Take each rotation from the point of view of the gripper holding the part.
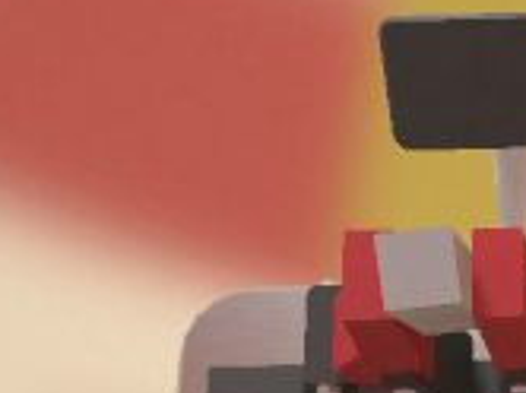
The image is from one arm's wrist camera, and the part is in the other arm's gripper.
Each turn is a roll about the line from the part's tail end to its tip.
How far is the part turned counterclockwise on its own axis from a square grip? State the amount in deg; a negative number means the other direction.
-6
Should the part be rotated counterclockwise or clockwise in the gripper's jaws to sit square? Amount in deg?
Counterclockwise, 6°
